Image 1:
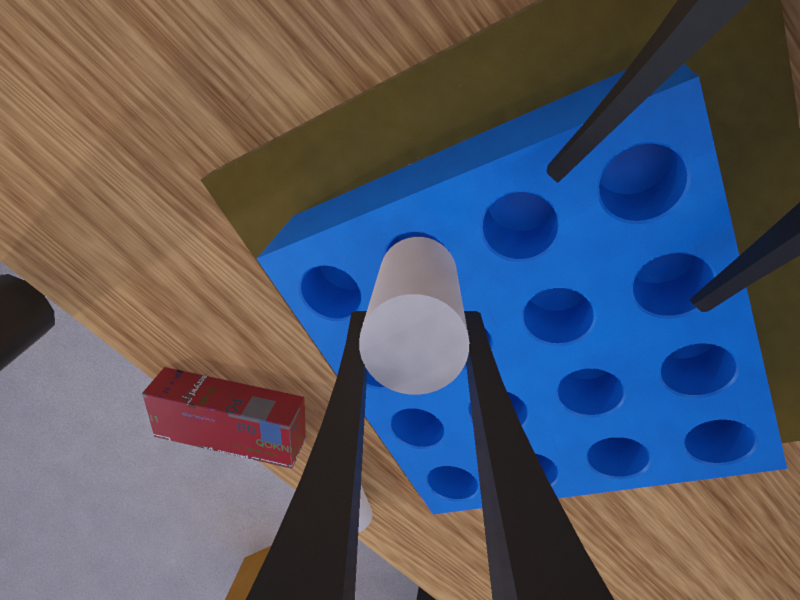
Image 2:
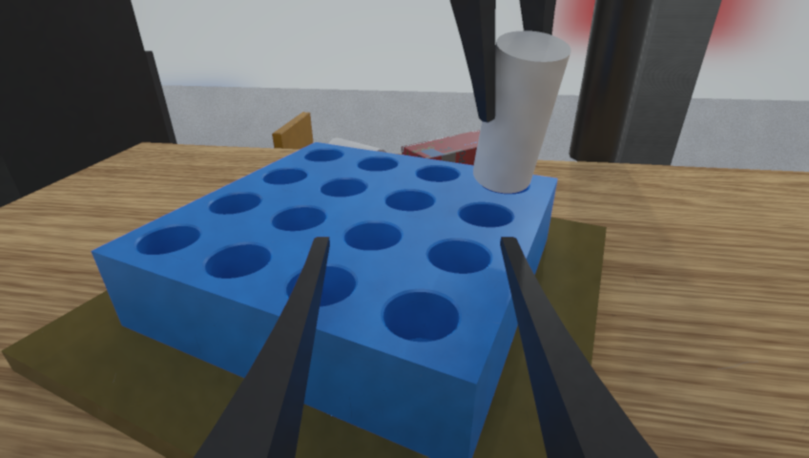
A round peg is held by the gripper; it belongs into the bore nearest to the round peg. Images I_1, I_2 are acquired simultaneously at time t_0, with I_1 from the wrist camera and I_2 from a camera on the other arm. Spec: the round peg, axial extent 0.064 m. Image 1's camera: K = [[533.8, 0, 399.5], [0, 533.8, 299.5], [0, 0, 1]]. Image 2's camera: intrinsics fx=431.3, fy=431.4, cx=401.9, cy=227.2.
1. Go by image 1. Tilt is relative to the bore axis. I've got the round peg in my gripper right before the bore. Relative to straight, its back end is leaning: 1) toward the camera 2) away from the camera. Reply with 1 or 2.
1

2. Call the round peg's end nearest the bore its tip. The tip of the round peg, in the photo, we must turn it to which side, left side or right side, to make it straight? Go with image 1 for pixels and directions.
right

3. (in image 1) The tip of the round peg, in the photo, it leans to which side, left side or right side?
left

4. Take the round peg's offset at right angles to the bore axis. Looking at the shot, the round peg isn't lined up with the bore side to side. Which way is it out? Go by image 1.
Right

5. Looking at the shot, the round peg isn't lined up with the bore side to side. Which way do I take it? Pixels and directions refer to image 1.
Left

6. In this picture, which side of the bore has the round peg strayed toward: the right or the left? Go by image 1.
It has strayed toward the right.

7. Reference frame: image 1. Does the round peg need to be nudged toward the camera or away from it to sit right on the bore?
Away from it

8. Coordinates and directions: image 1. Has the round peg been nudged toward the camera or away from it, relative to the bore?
Toward it
